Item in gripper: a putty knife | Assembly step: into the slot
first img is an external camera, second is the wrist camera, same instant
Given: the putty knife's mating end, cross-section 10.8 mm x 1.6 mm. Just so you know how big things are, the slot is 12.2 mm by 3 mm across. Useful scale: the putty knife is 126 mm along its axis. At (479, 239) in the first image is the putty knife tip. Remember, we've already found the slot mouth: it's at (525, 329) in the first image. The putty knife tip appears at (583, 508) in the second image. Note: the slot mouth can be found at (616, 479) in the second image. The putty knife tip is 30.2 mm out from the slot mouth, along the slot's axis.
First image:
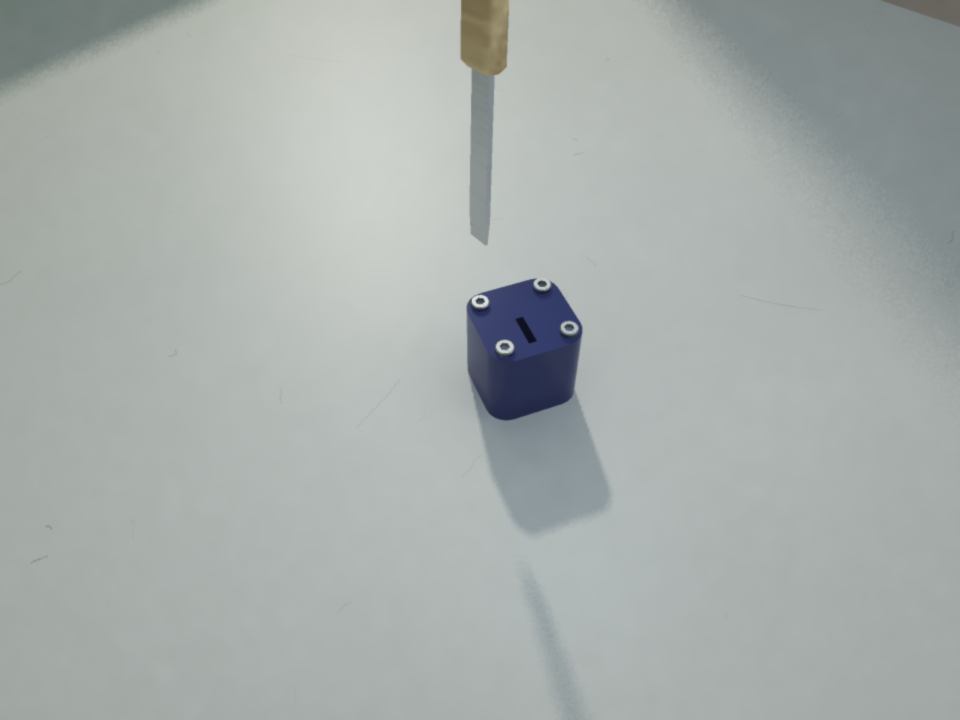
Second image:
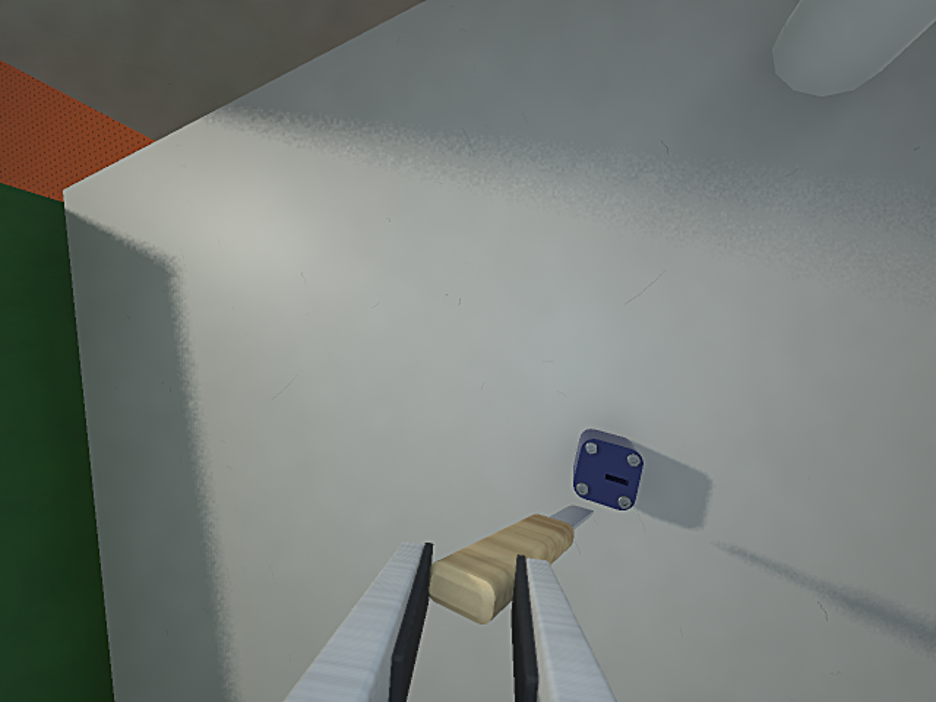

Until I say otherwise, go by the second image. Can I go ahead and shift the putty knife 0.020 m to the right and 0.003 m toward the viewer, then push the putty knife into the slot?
No. Swing the putty knife's back end 11 deg to the right and 13 deg away from the viewer, pivoting on its tip. Twist it 7 deg clockwise, as seen from its back end. Then make that move, and push it straight in.
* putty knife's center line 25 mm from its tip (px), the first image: (480, 164)
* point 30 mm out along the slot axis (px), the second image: (623, 498)
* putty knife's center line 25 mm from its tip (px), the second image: (570, 516)
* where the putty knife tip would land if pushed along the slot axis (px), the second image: (581, 488)
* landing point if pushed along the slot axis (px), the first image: (479, 305)
